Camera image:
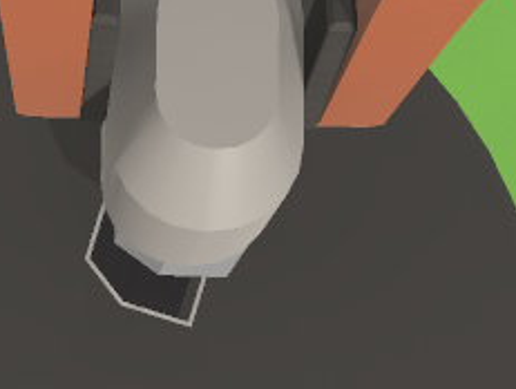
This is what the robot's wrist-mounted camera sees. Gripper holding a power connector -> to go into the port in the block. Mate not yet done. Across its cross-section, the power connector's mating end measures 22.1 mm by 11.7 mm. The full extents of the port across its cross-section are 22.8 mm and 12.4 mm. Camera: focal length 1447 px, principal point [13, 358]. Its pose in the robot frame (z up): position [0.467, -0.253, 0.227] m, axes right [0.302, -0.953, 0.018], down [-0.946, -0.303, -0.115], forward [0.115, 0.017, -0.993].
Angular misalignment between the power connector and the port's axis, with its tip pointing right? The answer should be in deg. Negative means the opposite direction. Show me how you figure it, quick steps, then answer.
Tip at [171, 173]
30 mm back along its center line: [209, 72]
If it were straight, that would be at [216, 87]
The difference has a component of 6.0 px left
At about 11.75 px/mm, that's 6.0 / 11.75 = 0.5 mm
Its upper end leans asin(0.5 / 30) = 1° that way, so its tip points right
Answer: 1

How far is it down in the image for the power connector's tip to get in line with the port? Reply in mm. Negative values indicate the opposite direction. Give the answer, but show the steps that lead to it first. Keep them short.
Tip at [171, 173], port at [164, 207]
Gap along the axis ≈ 7.4 mm
Pushed straight in, it lands at [162, 189]
Its miss has a component of 18.3 px up in the image
Scale that way ≈ 8.89 px/mm
Offset = 18.3 / 8.89 = 2.1 mm
Answer: 2.1

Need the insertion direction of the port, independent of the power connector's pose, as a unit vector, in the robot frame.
[0.00, 0.00, -1.00]

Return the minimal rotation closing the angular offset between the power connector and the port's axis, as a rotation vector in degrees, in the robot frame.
[2, -2, 0]

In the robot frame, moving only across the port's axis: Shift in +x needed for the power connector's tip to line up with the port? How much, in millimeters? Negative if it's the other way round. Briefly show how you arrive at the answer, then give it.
Move right ≈ 0.1 mm, along [0.30, -0.95, 0.00]
Move down in the image ≈ 2.1 mm, along [-0.95, -0.30, 0.00]
x: 0.1 × 0.3 + 2.1 × -0.95 = -2.0 mm
Answer: -2.0

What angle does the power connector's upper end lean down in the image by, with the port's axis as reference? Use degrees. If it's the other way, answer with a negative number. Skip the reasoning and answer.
-3

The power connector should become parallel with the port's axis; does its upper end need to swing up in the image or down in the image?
Down

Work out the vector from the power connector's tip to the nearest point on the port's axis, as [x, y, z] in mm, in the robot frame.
[-1.9, -0.8, 0.0]

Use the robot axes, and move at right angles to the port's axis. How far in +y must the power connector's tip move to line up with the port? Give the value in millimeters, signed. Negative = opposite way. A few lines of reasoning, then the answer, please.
Move right ≈ 0.1 mm, along [0.30, -0.95, 0.00]
Move down in the image ≈ 2.1 mm, along [-0.95, -0.30, 0.00]
y: 0.1 × -0.95 + 2.1 × -0.3 = -0.7 mm
Answer: -0.7

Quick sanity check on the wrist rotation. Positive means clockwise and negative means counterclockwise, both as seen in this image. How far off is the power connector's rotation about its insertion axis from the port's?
-16°

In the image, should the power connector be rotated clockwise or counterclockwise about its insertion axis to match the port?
clockwise

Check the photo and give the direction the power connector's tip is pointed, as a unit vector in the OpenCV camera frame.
[0.00, 0.16, 0.99]

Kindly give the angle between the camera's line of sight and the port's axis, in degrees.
14 deg

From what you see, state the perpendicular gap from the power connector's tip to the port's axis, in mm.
2.1 mm
